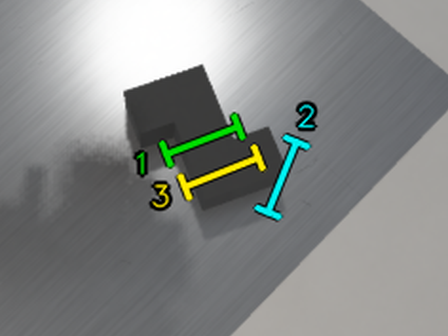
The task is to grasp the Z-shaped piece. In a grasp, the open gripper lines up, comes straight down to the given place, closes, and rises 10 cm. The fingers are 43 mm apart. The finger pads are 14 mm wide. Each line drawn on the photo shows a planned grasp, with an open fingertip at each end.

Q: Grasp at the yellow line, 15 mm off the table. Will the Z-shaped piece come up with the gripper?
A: No.
